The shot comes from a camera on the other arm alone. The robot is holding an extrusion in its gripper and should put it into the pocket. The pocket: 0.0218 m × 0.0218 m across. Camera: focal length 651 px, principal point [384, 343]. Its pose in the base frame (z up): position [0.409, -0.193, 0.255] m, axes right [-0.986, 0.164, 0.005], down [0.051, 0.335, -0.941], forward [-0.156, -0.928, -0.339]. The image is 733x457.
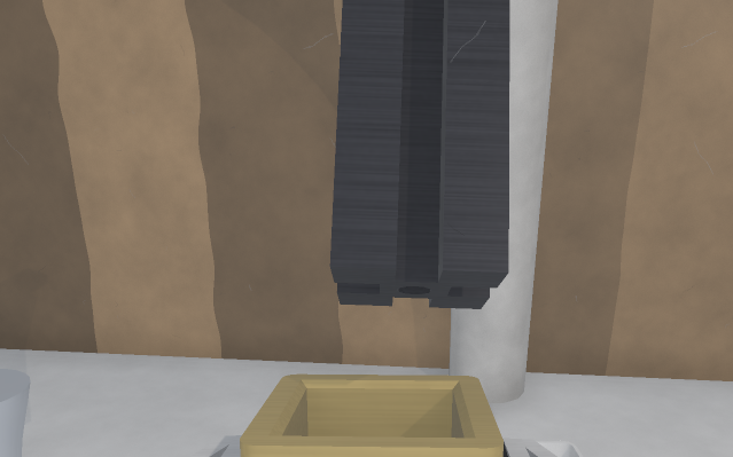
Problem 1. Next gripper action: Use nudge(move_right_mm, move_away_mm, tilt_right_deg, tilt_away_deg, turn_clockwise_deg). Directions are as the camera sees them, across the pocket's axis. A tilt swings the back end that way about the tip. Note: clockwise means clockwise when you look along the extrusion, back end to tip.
nudge(-4.9, 0.3, -2, -21, 2)
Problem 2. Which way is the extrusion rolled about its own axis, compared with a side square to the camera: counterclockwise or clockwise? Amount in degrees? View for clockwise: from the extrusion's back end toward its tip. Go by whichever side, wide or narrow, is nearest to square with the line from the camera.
Counterclockwise, 3°
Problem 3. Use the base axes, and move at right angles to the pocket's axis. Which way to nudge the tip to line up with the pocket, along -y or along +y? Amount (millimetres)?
-y, 1.1 mm
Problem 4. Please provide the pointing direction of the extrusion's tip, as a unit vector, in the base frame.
[0.11, 0.47, -0.88]
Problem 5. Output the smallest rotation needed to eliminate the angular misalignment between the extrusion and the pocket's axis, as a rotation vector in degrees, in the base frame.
[-21, 5, 0]
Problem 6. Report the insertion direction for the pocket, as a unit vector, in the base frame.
[0.01, 0.12, -0.99]
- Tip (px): [414, 290]
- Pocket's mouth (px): [376, 404]
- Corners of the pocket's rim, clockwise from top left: [306, 381], [452, 382], [465, 434], [278, 432]
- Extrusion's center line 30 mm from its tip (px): [420, 72]
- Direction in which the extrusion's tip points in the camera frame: [-0.03, 0.99, -0.15]
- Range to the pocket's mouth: 8.7 cm
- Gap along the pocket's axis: 15.3 mm
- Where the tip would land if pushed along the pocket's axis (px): [413, 405]
